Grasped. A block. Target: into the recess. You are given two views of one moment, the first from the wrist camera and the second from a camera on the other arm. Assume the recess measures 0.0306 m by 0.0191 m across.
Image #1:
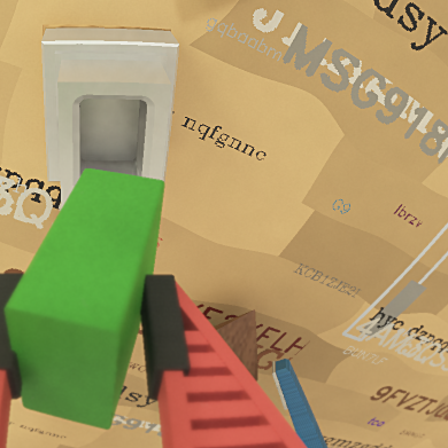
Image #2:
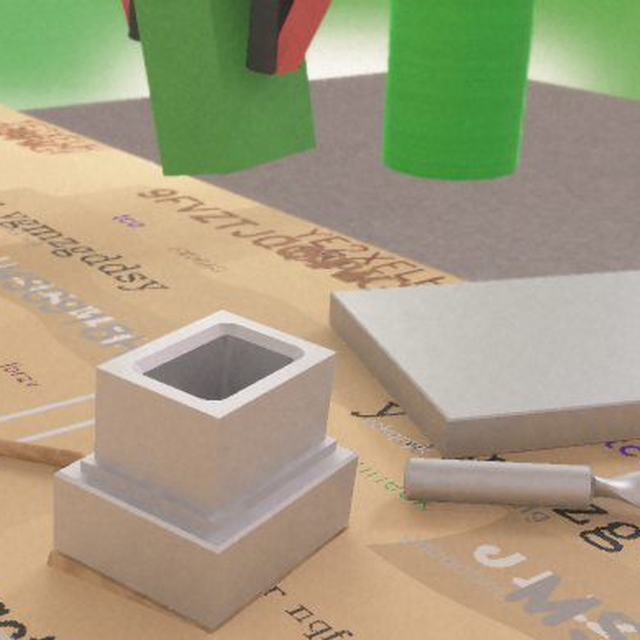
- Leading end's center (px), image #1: [120, 229]
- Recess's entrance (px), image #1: [112, 149]
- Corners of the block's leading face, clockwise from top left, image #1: [83, 167], [165, 180], [152, 282], [83, 269]
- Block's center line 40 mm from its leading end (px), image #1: [63, 375]
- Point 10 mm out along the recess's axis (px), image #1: [113, 166]
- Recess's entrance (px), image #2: [220, 359]
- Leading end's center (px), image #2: [241, 161]
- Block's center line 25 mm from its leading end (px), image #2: [221, 21]
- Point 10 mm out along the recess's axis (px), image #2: [224, 314]
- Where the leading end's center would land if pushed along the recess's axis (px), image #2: [226, 356]
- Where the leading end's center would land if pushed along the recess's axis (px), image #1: [112, 143]
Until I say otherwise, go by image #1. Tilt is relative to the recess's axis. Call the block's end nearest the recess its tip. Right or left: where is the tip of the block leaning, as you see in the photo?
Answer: right
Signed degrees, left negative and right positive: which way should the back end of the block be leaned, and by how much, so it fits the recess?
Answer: +16°
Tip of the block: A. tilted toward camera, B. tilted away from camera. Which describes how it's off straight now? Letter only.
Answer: B
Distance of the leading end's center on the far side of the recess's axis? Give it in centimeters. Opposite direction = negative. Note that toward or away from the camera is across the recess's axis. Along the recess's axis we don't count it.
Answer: -0.19
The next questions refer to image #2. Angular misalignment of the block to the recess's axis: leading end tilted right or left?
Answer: Right
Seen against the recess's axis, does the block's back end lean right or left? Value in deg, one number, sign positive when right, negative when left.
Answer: -13
